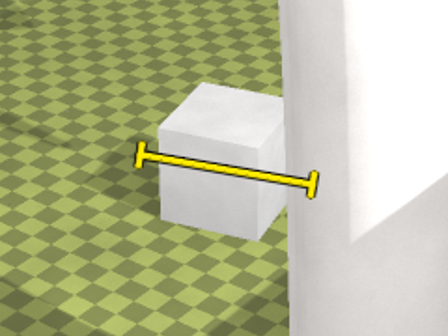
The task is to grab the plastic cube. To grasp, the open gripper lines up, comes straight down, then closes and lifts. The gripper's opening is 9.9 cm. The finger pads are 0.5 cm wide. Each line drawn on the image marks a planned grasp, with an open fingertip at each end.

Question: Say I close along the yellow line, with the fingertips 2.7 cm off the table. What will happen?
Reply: It's held firmly, and lifts cleanly.
